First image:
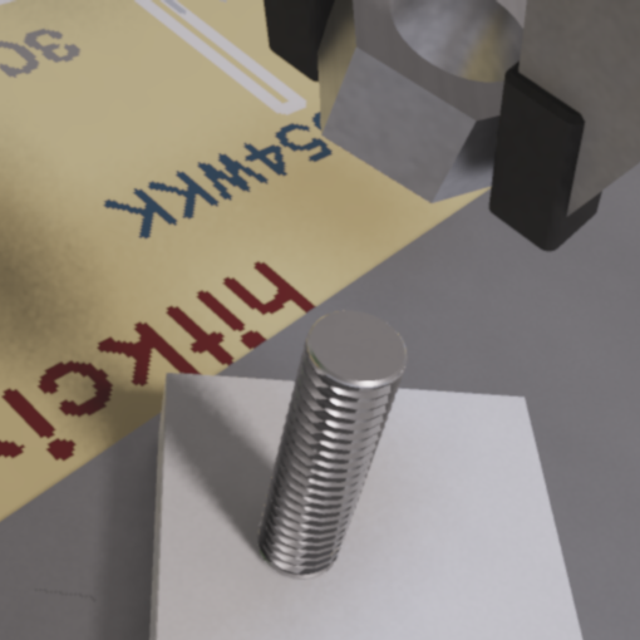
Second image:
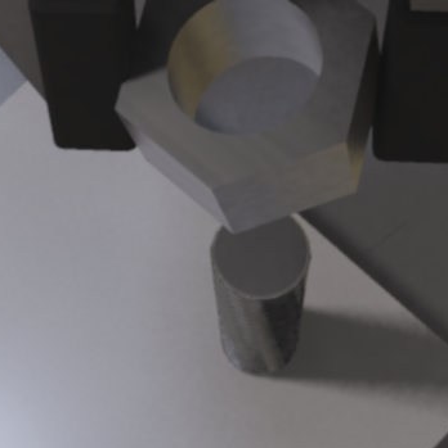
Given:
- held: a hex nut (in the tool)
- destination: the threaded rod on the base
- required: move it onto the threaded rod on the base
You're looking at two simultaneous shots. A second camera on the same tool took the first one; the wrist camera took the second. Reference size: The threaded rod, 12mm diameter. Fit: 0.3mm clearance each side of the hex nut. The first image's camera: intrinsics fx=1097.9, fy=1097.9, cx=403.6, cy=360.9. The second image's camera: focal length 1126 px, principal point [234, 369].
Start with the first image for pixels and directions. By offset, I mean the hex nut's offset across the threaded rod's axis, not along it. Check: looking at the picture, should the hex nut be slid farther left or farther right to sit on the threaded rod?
Farther right

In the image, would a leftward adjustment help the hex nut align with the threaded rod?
No

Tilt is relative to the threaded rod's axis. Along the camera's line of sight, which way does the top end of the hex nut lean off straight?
Toward the camera

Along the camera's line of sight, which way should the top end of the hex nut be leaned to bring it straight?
Away from the camera

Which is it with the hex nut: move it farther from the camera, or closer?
Move it farther from the camera, 1.0 mm.

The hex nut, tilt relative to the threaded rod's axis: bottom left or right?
left
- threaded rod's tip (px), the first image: [358, 345]
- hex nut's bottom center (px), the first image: [419, 115]
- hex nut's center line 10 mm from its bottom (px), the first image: [460, 30]
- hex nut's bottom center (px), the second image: [263, 120]
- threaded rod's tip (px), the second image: [260, 250]
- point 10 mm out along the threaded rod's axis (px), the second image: [261, 220]
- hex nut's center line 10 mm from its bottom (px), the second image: [244, 64]
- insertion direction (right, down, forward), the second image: [0.02, 0.22, 0.97]
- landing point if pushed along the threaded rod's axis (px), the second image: [261, 240]
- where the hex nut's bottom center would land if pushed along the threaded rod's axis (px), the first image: [350, 349]

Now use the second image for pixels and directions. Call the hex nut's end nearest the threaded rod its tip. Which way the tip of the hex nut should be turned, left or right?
It should be turned to the left.

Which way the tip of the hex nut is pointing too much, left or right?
It points too much to the right.
